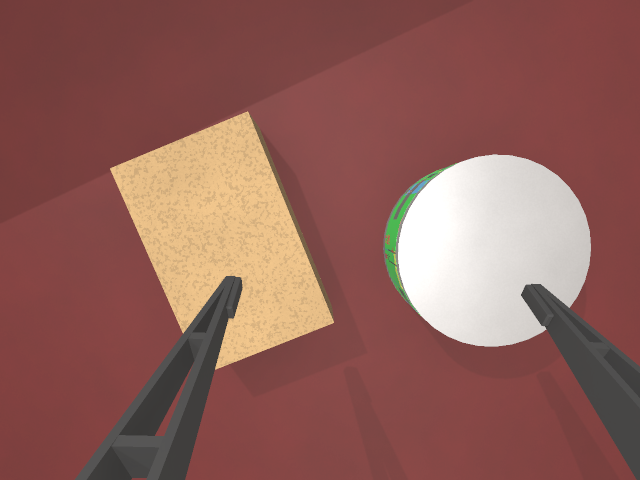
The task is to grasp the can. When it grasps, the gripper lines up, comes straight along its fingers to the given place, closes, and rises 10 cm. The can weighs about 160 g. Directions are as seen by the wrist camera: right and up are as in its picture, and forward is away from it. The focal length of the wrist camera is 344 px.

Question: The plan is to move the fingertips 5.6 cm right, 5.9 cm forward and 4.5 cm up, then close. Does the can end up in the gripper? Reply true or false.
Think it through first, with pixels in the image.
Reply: Open fingertips: (377, 180) and (565, 185)
Their height above the table: 0.6 cm
Way in: clear.
The fingers overlap it by 3.5 cm from their tips.
Width at the pads: 7.7 cm
Once gripped, the pads press on it about 10° from head-on.
Weight: about 160 g
Center of mass: (476, 248)
The pads can hold that.
Answer: true

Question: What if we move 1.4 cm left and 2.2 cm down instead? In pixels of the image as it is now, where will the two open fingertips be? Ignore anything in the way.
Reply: (202, 346) and (482, 353)
